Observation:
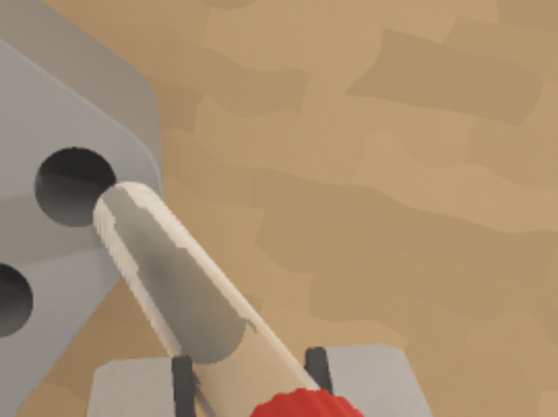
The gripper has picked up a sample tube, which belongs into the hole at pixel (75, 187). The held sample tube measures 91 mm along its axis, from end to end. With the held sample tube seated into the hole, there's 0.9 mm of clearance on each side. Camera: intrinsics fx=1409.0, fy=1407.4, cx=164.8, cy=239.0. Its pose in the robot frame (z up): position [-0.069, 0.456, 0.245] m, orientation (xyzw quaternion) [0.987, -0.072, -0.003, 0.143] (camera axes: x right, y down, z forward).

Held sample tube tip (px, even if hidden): (127, 214)
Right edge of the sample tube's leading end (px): (158, 213)
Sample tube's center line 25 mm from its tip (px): (161, 262)
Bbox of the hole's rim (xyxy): [34, 147, 117, 227]
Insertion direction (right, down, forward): [-0.01, -0.28, 0.96]
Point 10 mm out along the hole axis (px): (72, 206)
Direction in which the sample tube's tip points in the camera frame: [-0.19, -0.25, 0.95]
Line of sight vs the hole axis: 14.5 degrees
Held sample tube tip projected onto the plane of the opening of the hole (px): (127, 207)
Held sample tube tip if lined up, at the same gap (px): (74, 194)
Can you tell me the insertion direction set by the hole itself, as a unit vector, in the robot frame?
[0.00, 0.00, -1.00]
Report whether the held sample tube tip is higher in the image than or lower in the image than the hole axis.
Lower
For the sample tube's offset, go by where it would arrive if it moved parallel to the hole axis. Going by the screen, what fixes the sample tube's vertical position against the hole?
Bring it higher
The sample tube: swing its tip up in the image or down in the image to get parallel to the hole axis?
Up
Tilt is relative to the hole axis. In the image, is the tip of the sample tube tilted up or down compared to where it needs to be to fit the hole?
down
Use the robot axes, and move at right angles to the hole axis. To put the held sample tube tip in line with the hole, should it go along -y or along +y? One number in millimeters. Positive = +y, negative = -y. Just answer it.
3.9
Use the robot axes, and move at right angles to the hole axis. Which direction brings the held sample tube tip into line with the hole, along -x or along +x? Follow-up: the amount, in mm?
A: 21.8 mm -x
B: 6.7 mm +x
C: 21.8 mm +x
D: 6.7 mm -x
D
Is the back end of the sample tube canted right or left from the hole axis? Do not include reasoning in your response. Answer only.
Right
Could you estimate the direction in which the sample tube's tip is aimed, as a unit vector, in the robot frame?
[-0.18, -0.01, -0.98]
